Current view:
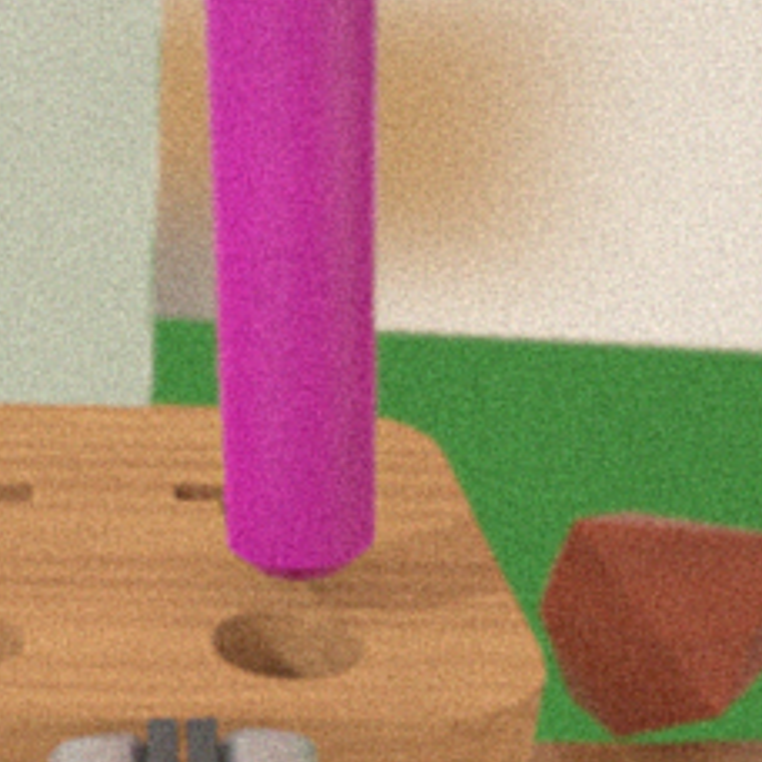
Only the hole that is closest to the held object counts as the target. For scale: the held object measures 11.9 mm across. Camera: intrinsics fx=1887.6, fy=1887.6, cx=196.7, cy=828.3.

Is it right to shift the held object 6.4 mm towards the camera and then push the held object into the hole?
Not yet. Swing the held object's rear end 6° right, pivoting on its tip. Then make that move, and push it straight in.
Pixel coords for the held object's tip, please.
(301, 560)
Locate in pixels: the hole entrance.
(287, 643)
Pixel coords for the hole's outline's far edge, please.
(290, 609)
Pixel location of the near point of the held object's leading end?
(299, 581)
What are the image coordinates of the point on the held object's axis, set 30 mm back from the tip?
(293, 174)
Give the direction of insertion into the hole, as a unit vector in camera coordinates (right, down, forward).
[-0.05, 0.84, 0.54]
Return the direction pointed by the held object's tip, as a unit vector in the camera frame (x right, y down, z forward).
[0.05, 0.85, 0.53]
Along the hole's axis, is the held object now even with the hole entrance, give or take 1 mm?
No
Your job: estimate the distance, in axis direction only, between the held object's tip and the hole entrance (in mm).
4.3 mm
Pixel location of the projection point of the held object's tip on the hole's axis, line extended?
(292, 594)
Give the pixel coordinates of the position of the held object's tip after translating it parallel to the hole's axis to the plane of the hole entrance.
(296, 608)
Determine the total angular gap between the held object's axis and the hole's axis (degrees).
6°
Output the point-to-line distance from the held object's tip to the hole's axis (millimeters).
6.4 mm
